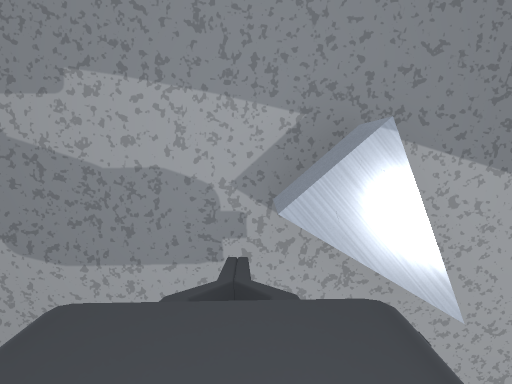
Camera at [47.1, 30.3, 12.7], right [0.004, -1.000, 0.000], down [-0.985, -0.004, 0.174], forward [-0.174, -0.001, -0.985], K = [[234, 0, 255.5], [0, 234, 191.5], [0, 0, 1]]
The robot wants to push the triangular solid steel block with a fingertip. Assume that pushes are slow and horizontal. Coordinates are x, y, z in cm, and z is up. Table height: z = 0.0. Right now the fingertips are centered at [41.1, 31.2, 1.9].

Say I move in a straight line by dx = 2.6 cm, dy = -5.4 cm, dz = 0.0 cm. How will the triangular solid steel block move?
It slides, and turns clockwise by about 15° (seen from above).
